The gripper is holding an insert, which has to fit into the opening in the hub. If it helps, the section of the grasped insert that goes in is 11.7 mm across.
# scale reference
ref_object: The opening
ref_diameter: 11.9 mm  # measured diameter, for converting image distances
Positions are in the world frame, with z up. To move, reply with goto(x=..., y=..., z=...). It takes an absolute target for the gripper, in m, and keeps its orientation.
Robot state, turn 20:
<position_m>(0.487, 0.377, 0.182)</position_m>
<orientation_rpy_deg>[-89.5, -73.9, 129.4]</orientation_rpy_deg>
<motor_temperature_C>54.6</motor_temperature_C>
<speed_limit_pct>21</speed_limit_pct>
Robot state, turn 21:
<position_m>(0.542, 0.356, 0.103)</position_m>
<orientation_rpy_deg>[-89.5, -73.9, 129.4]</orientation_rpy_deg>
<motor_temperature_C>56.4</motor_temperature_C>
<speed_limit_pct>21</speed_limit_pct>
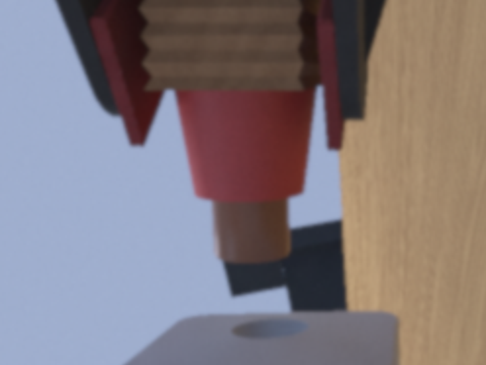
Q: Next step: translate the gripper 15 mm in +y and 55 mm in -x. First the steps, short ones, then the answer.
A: Now at (0.542, 0.356, 0.103)
Move by (-0.055, 0.015, 0.000)
x: 0.542 - 0.055 = 0.487
y: 0.356 + 0.015 = 0.371
z: 0.103 + 0.000 = 0.103
So: goto(x=0.487, y=0.371, z=0.103)

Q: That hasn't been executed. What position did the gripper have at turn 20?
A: (0.487, 0.377, 0.182)
